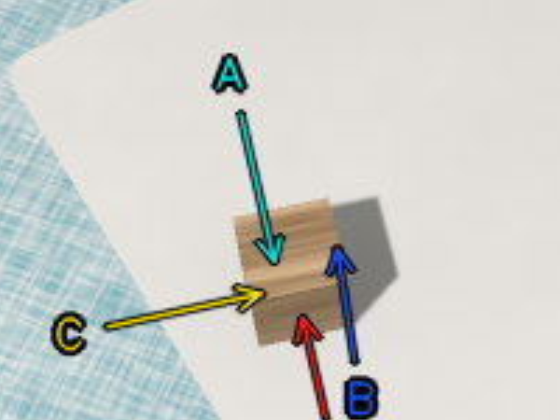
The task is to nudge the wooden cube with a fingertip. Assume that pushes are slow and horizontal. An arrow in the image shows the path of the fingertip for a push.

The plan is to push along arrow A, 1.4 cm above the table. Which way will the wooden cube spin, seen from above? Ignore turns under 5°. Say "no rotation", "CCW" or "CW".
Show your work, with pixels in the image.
The push goes from (240, 113) to (274, 261).
In the image, it goes mostly down.
The center of mass is at (293, 272). Projected to the push's height, it's at (292, 267).
The push's line passes left of the center of mass.
Pushing down, left of the center of mass, turns it counterclockwise.
Answer: CCW
